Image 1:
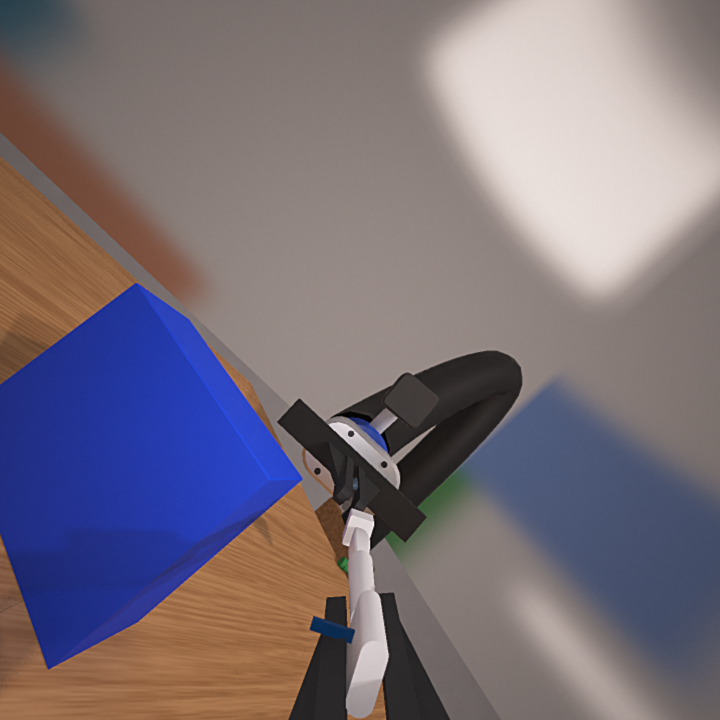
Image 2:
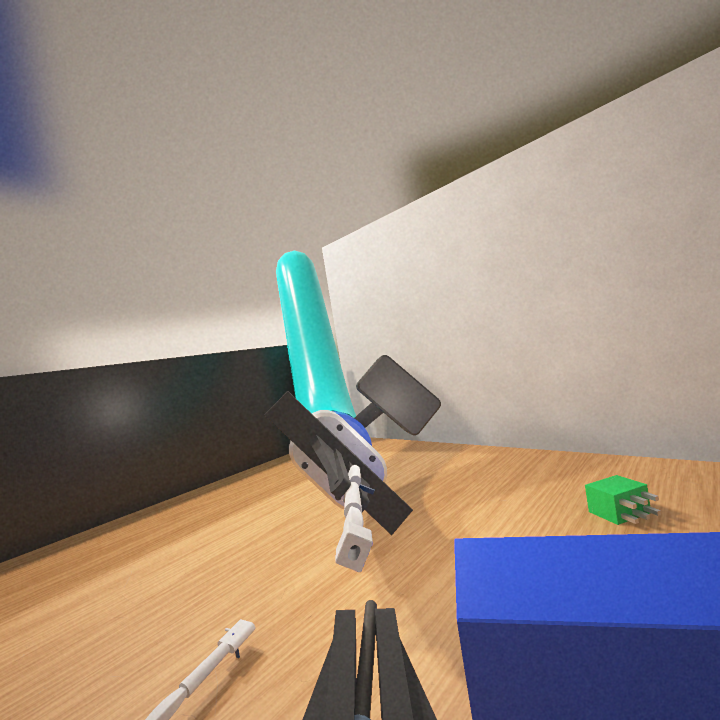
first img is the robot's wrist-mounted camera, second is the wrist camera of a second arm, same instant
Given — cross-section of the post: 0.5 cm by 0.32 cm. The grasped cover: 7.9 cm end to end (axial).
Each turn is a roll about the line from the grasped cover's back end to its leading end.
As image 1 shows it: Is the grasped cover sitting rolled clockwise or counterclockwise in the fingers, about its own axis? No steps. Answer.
clockwise
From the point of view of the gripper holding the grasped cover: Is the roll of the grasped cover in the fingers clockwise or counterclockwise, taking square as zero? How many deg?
clockwise, 21°
